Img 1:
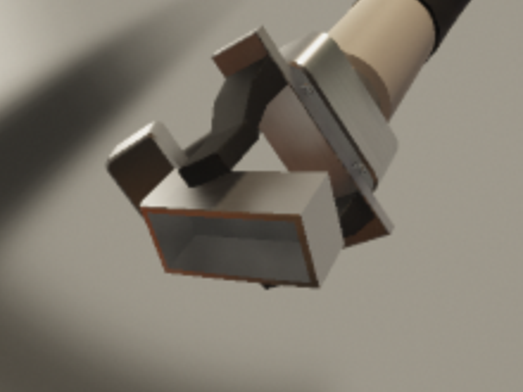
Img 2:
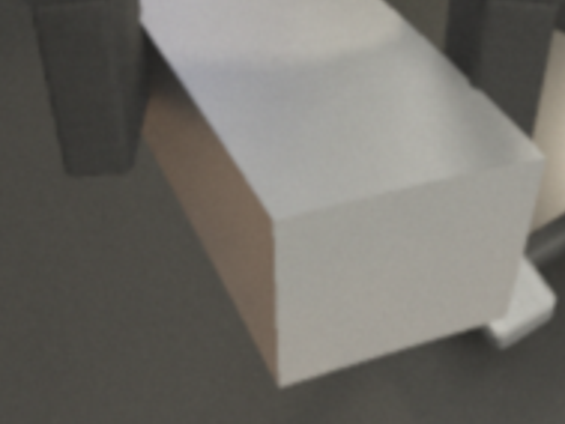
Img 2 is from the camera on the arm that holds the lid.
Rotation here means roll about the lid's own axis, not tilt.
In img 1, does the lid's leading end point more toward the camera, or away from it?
Toward
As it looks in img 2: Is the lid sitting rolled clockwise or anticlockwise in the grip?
Anticlockwise
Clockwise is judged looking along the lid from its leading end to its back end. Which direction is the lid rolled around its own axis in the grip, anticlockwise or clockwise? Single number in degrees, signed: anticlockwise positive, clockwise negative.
-23
